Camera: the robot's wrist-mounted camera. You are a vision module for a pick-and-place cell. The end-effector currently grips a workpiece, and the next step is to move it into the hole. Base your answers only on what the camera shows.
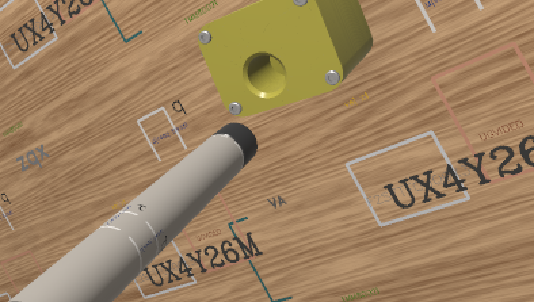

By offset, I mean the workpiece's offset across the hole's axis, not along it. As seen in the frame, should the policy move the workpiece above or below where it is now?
Above
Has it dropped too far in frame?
Yes
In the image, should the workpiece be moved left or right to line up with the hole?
Left
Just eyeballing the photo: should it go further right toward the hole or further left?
It should go further left.
